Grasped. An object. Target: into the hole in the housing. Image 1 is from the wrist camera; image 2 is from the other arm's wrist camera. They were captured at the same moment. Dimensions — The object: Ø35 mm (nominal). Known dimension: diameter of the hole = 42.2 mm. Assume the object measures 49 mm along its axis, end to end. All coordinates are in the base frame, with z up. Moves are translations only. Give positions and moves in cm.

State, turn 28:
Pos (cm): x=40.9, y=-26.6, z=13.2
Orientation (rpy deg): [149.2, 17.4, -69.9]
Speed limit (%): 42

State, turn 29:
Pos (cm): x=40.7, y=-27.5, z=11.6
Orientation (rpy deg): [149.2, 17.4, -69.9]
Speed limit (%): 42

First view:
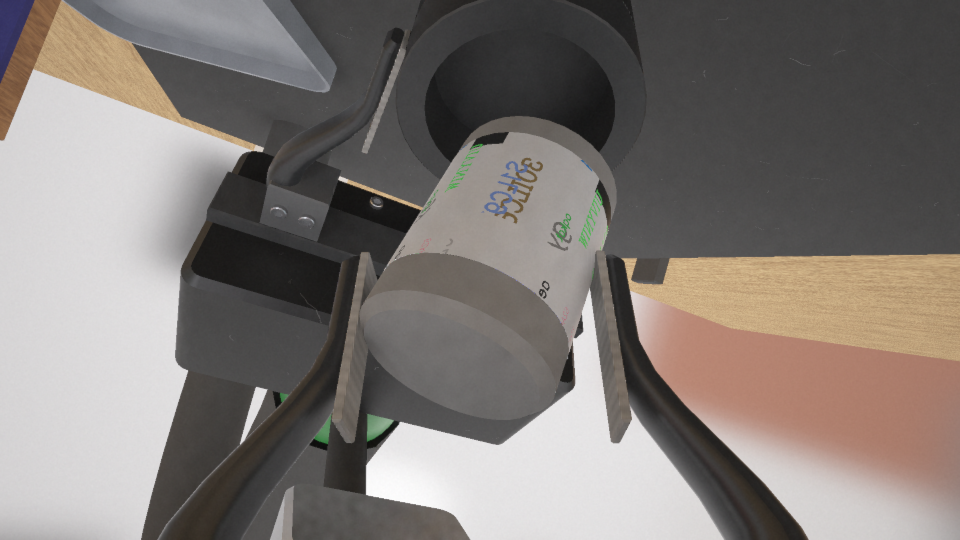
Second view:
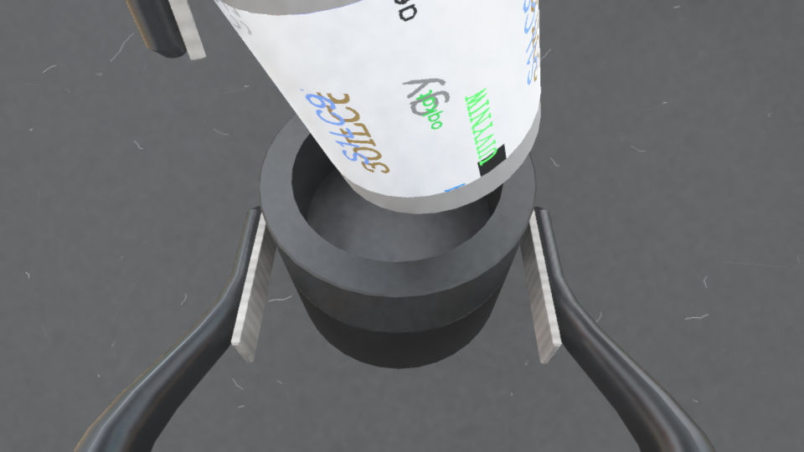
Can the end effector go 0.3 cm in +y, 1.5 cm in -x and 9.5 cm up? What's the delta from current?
x=-1.5, y=0.3, z=9.5
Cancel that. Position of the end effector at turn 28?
x=40.9, y=-26.6, z=13.2
